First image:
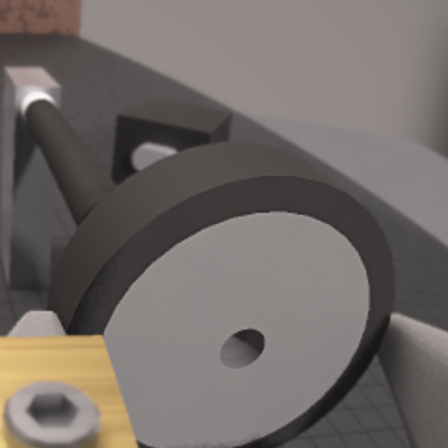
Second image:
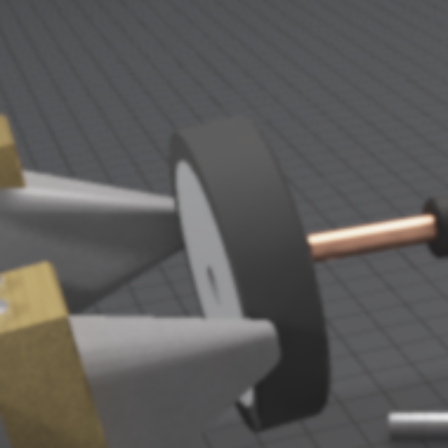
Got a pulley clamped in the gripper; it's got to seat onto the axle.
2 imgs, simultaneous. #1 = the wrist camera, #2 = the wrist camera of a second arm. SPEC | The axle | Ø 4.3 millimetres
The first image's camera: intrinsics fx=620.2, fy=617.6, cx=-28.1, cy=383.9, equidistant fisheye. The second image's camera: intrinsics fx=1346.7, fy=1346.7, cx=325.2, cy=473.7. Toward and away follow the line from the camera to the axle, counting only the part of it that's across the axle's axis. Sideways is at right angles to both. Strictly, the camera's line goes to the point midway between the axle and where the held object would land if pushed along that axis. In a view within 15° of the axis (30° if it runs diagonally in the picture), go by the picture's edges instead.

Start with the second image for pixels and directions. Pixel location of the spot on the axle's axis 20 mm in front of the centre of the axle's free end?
[182, 271]
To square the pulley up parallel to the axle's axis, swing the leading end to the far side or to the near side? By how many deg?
1° to the near side
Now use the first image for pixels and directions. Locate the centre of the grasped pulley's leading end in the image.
[211, 299]
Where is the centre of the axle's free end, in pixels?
[140, 284]
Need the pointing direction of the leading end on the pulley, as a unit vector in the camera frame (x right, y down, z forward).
[-0.08, -0.66, 0.74]
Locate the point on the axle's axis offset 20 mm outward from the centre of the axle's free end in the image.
[184, 368]
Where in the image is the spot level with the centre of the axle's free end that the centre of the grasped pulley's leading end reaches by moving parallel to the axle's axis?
[196, 277]
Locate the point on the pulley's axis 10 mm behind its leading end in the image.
[241, 346]
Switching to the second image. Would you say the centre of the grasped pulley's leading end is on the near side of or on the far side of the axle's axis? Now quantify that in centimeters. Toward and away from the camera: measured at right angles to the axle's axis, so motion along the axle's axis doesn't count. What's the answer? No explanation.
0.8 cm to the near side
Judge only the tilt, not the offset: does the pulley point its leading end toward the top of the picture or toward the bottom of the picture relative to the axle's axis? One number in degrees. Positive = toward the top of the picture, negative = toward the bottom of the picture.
5
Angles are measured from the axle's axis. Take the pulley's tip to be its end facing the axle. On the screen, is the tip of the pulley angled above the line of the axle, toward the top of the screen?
Yes
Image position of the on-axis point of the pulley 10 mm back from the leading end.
[217, 284]
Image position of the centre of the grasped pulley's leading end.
[281, 267]
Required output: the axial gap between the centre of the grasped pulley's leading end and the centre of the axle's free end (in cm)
0.6
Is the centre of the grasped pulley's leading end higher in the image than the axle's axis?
No
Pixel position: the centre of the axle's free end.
[309, 249]
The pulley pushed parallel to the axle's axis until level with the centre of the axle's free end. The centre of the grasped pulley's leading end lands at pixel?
[322, 260]
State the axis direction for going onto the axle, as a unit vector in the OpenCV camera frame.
[0.96, -0.20, 0.19]
